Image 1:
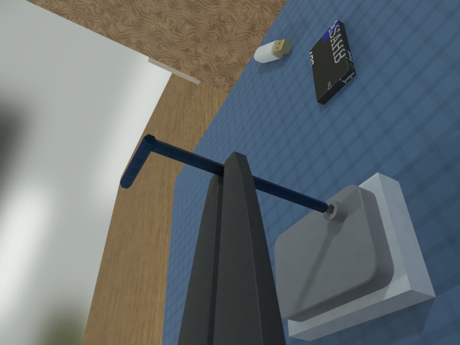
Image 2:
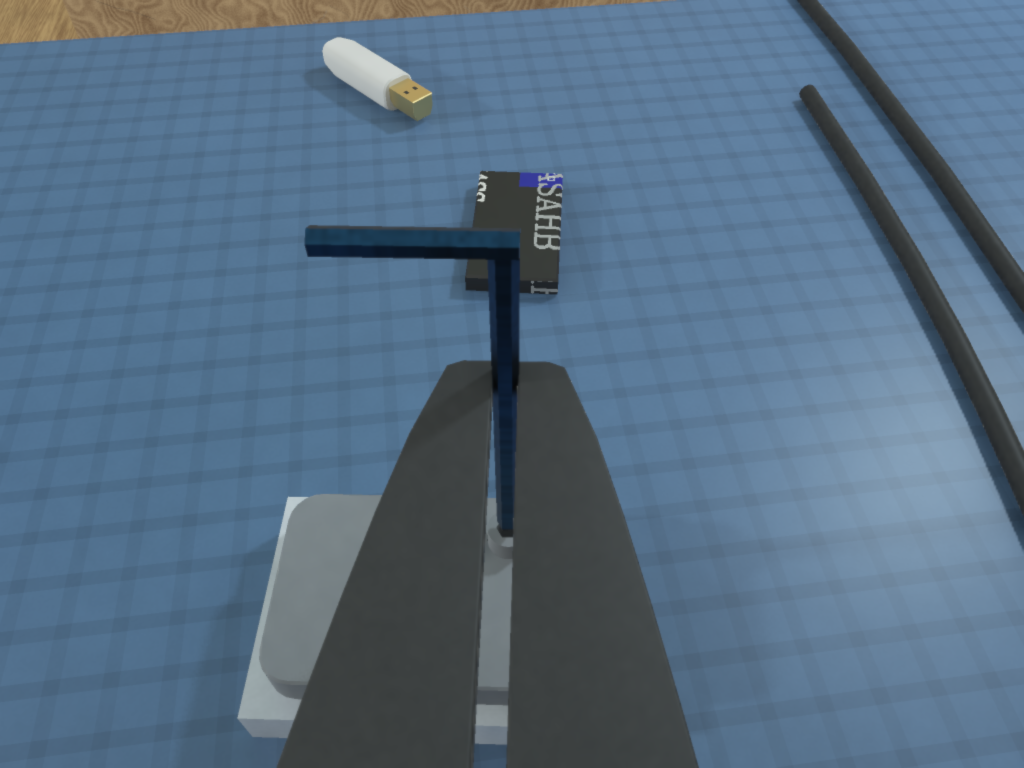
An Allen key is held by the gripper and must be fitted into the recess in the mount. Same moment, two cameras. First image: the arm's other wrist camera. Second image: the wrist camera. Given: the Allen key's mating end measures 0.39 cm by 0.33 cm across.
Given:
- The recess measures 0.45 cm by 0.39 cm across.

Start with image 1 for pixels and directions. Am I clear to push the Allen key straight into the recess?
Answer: Yes. It's lined up and straight, so guide it straight in.
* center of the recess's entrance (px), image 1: (330, 209)
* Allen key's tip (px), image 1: (325, 208)
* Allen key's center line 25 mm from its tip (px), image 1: (265, 186)
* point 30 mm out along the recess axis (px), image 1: (258, 183)
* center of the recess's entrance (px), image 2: (508, 527)
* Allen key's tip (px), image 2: (507, 521)
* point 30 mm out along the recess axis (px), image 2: (508, 430)
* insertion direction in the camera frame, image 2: [0.00, 0.63, 0.78]
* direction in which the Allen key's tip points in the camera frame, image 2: [0.00, 0.63, 0.78]
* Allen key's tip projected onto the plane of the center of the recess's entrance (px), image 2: (507, 527)
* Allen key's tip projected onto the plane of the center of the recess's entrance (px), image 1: (329, 209)
